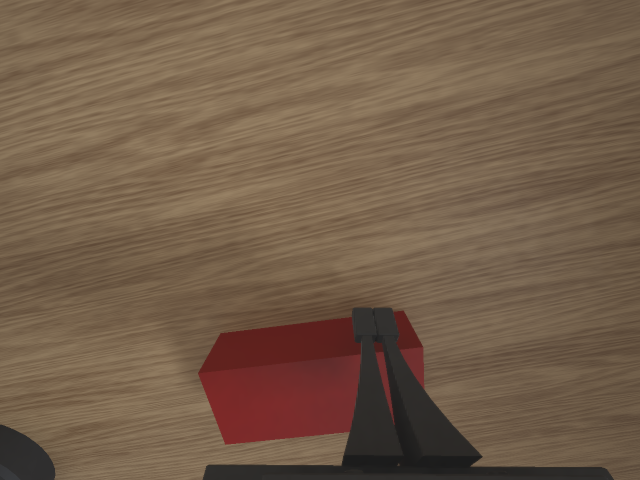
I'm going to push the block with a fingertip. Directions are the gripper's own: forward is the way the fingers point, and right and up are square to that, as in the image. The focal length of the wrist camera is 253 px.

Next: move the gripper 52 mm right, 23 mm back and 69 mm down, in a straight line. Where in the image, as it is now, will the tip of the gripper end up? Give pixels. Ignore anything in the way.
(452, 419)

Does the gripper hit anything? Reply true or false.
true

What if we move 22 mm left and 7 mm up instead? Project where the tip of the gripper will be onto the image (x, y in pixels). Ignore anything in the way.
(326, 301)

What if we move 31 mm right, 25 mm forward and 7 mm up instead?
(421, 266)
